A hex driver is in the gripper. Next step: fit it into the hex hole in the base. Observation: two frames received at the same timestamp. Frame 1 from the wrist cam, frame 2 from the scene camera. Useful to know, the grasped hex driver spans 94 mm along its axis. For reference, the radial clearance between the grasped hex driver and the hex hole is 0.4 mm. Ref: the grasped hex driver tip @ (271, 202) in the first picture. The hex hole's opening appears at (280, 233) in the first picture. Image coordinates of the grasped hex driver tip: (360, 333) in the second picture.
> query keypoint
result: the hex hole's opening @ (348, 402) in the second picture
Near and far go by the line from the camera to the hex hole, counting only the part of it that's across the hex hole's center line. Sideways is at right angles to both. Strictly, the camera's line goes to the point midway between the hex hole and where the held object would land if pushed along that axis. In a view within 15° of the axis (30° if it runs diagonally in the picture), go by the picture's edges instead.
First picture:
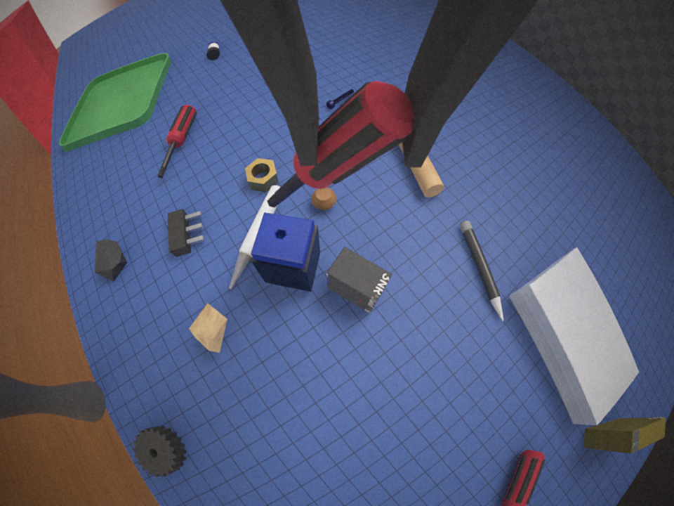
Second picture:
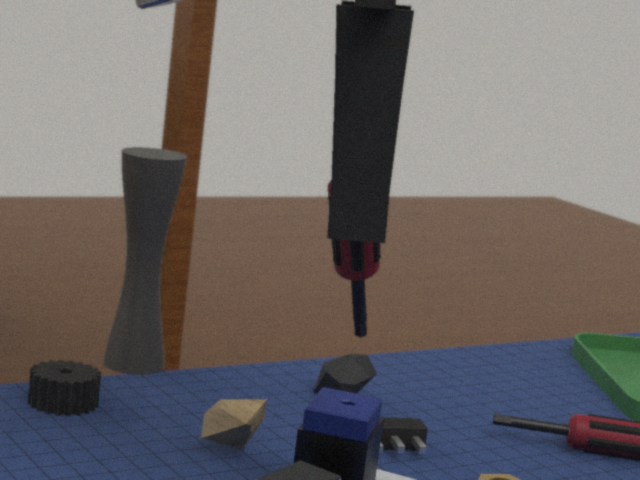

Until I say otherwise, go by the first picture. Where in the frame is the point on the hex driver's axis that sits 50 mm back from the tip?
(320, 161)
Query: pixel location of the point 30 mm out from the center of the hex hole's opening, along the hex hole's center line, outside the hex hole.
(272, 208)
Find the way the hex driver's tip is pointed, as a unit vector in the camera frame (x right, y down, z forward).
[-0.55, 0.19, 0.81]
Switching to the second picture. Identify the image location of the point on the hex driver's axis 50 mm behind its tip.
(356, 256)
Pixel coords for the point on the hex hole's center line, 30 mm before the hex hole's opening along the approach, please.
(356, 340)
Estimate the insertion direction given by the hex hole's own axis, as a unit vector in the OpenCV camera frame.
[-0.12, 0.97, 0.22]
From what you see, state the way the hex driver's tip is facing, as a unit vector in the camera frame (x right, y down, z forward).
[0.06, 0.71, 0.71]
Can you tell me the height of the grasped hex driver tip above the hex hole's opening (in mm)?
33.5 mm
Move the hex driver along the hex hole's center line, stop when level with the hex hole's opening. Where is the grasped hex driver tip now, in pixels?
(351, 403)
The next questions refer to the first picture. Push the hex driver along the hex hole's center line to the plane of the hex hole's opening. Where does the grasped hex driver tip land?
(281, 231)
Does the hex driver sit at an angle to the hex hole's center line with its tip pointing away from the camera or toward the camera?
away
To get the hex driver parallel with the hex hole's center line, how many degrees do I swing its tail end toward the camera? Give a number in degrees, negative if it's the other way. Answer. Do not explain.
-21
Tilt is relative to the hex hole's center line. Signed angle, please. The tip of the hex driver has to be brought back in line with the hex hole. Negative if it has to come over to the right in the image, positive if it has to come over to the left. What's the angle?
-27°
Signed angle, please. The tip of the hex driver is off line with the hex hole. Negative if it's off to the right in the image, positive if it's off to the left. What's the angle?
27°
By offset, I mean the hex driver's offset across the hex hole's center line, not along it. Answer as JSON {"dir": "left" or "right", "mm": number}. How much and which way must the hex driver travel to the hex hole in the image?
{"dir": "left", "mm": 0.9}
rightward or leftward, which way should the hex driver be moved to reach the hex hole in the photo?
leftward
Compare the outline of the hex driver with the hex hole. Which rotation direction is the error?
Counterclockwise
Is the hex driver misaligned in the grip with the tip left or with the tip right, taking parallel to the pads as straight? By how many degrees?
left, 33°
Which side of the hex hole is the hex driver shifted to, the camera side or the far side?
The far side, 1.3 mm.
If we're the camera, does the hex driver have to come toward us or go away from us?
toward us
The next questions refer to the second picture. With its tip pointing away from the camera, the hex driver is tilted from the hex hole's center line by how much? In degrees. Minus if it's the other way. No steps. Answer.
33
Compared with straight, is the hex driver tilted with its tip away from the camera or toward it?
It's tilted with its tip away from the camera.
